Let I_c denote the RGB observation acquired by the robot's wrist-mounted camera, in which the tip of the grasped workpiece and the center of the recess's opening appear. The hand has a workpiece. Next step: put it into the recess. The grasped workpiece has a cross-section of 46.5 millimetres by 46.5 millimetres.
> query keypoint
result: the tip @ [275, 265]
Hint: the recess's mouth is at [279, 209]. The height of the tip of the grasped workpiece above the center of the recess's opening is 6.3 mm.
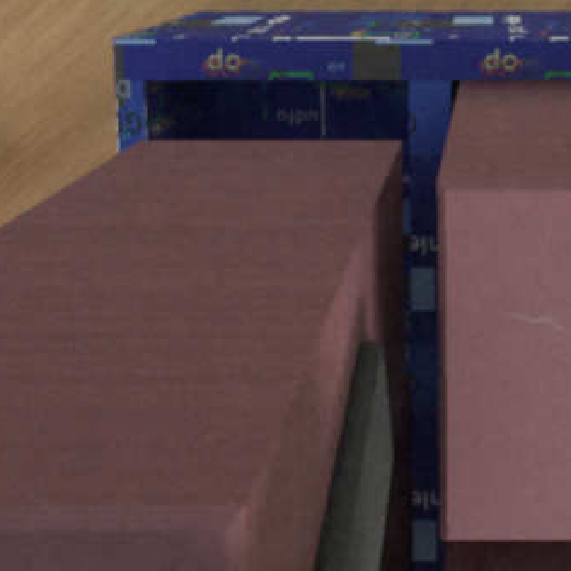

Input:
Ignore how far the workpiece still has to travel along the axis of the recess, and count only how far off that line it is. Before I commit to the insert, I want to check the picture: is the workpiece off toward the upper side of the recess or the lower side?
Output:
It's off toward the lower side in the picture.

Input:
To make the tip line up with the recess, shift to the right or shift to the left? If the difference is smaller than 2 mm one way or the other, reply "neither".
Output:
neither

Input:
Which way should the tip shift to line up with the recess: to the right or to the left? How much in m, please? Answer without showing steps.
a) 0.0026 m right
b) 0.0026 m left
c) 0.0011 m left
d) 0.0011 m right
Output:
c

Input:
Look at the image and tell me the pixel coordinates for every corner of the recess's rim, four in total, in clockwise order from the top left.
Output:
[143, 80], [409, 80], [411, 334], [153, 334]

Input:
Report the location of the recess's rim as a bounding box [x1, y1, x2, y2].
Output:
[143, 80, 411, 334]

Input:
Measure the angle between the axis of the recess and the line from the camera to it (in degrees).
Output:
28

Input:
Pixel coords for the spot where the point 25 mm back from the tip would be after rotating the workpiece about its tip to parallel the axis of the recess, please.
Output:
[222, 347]

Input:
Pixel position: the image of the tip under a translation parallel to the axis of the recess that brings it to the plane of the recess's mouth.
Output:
[286, 248]

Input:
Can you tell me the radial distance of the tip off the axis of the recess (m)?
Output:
0.0078
